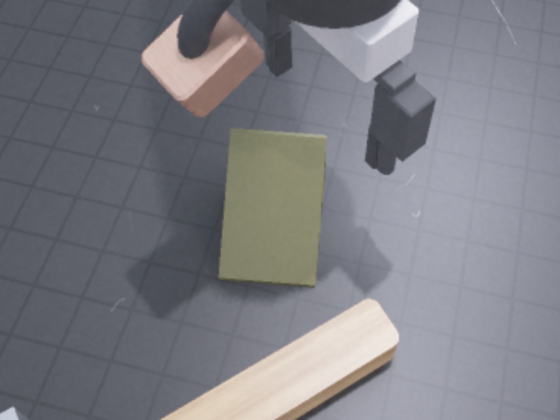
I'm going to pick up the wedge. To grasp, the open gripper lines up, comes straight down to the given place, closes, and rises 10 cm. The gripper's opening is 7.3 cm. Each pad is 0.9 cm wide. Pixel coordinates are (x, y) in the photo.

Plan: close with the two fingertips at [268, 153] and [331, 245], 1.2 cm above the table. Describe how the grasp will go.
It slips out as the fingers close.
